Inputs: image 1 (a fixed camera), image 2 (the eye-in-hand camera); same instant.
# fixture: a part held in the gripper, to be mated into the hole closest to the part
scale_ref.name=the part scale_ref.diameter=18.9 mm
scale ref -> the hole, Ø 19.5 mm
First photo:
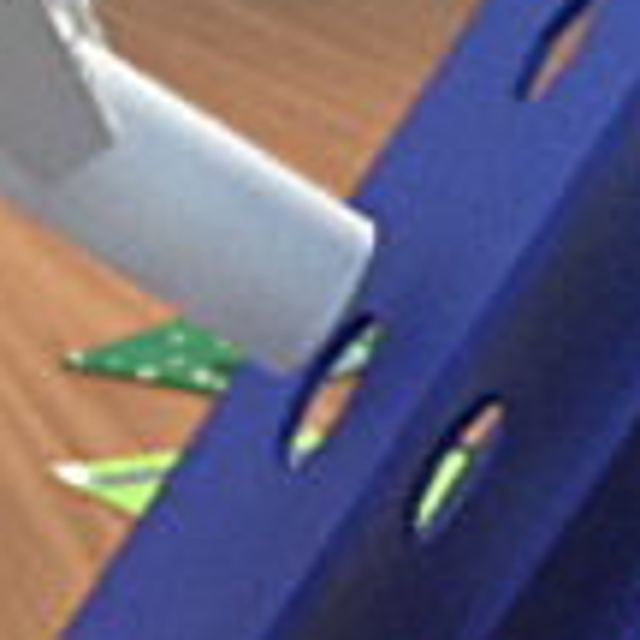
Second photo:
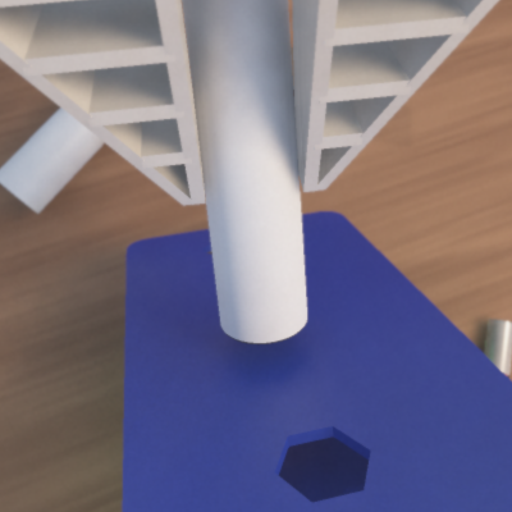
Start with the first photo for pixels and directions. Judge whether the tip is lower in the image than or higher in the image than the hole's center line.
Higher
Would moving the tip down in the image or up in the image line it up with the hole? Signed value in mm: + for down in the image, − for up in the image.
8.0
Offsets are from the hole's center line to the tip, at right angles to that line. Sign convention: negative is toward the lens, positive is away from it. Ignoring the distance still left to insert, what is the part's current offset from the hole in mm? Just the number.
-2.4
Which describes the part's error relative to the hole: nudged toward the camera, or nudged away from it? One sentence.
It's nudged toward the camera.
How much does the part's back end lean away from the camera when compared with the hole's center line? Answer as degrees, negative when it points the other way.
0.0
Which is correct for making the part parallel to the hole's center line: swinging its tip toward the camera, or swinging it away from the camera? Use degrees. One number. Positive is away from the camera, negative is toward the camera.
0.0
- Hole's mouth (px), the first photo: [323, 389]
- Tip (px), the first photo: [322, 299]
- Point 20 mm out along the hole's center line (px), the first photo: [169, 292]
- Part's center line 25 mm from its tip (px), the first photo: [127, 175]
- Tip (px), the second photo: [263, 317]
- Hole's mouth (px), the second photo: [263, 320]
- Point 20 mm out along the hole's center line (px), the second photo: [256, 242]
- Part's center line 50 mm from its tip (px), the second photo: [242, 86]
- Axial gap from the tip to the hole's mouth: 5.9 mm
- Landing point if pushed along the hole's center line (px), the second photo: [265, 340]
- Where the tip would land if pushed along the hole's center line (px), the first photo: [368, 328]
